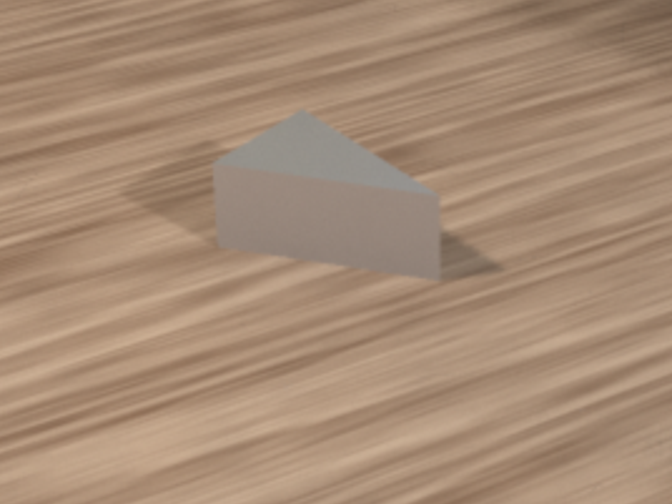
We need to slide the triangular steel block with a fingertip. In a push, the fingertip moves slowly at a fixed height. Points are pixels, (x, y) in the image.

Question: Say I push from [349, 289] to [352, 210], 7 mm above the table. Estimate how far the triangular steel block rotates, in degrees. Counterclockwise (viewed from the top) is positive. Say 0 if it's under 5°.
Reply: 44
